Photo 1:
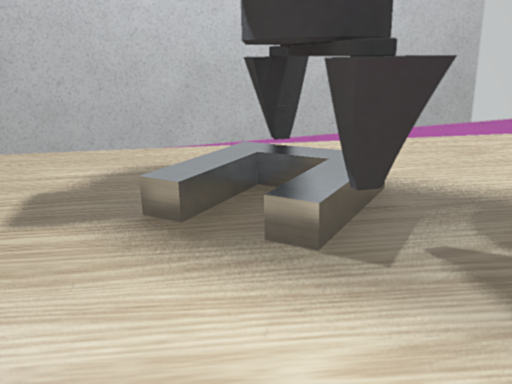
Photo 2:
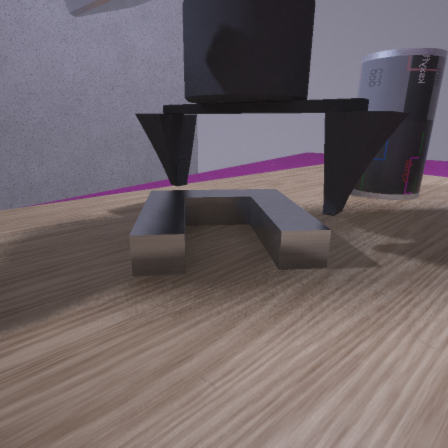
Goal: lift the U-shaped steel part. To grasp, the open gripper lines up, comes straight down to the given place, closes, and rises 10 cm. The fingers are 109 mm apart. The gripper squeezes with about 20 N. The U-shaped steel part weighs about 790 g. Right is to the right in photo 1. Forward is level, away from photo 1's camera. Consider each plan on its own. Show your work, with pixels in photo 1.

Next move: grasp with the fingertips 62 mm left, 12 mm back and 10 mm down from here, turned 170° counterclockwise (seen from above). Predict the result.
Open fingertips: (198, 160) and (179, 224)
Their height above the table: 10 mm
Way in: clear.
The fingers overlap it by 9 mm from their tips.
Width at the pads: 55 mm
Once gripped, the pads press on it about 20° from head-on.
Weight: about 790 g
Center of mass: (277, 179), 44 mm horizontally from the middle of where it's gripped
That's more twist than the pads can resist.
Answer: It swings in the fingers, since they grip too far from its center of mass.

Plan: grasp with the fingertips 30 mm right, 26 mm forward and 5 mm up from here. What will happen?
Open fingertips: (324, 124) and (415, 158)
Their height above the table: 25 mm
Way in: clear.
Between the pads: nothing. They close 6 mm short of it.
Answer: The fingers miss it, and close on air.

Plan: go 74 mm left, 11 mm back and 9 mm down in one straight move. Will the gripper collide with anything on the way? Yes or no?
Path of the gripper's tip: (313, 157) to (165, 183)
Height above the table: 20 mm to 11 mm
After 10 mm, a finger hits the U-shaped steel part at (325, 191).
Answer: Yes
